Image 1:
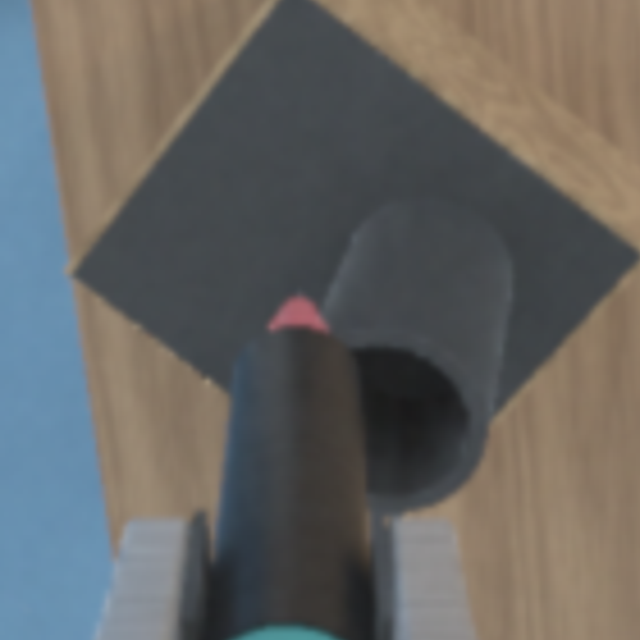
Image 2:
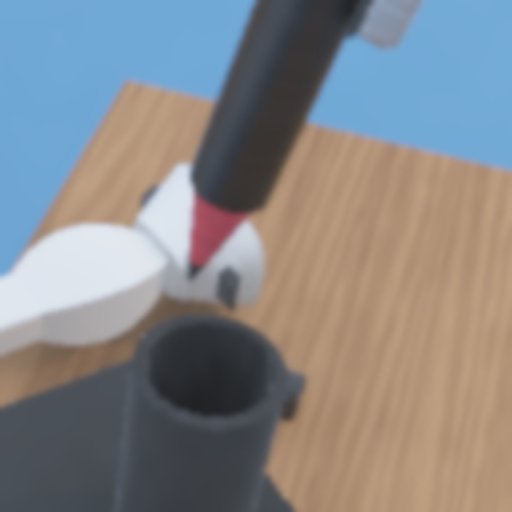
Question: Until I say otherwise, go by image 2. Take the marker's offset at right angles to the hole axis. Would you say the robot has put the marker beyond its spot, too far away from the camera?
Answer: Yes
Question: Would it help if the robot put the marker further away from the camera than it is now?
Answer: No
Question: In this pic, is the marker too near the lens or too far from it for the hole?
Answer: Too far
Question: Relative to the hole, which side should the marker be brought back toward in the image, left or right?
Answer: Right
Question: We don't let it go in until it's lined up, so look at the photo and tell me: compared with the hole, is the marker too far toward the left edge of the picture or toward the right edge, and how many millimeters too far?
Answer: Toward the left edge, 6.4 mm
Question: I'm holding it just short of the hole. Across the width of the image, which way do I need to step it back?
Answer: To the right.
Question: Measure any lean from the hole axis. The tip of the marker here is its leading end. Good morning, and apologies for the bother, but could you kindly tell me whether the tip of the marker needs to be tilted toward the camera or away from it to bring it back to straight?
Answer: Toward
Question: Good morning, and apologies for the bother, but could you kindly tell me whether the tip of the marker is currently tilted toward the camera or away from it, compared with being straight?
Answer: Away
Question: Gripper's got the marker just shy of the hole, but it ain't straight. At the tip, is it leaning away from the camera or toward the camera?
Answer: Away
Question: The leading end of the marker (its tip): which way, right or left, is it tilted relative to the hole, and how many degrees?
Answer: Left, 10°
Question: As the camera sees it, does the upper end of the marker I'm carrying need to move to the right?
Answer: No
